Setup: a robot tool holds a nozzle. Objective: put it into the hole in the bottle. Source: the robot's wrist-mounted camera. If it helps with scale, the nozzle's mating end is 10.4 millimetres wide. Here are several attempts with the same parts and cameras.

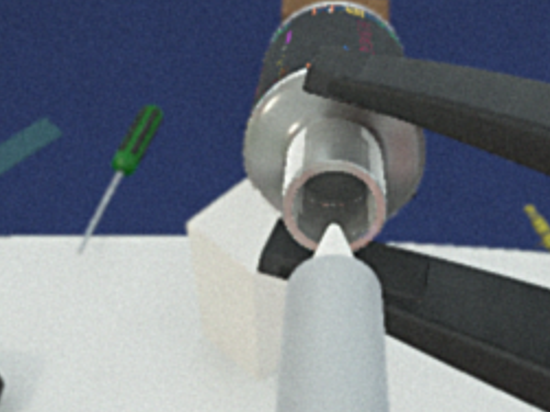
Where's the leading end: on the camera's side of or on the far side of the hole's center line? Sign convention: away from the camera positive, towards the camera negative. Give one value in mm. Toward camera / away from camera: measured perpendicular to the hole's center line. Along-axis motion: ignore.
0.0
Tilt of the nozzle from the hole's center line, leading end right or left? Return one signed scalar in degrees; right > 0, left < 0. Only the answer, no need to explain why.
0

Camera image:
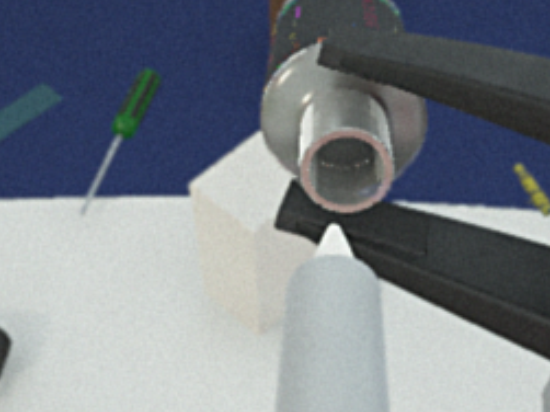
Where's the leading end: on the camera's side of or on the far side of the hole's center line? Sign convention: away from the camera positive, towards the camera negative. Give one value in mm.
-2.3
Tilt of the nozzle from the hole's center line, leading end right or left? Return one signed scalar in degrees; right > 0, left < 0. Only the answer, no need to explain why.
1

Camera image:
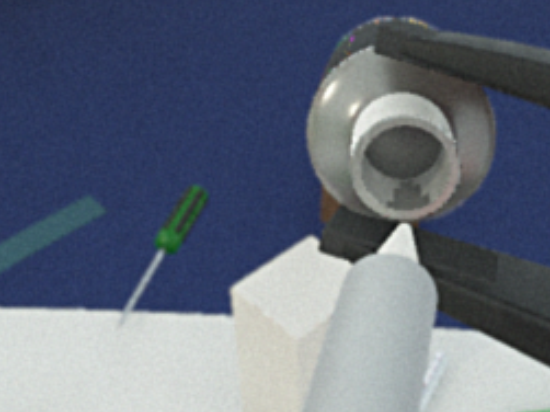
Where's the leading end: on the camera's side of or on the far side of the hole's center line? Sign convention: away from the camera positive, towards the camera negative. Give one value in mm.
9.7
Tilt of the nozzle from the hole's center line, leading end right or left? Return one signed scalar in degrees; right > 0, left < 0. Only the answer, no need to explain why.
8
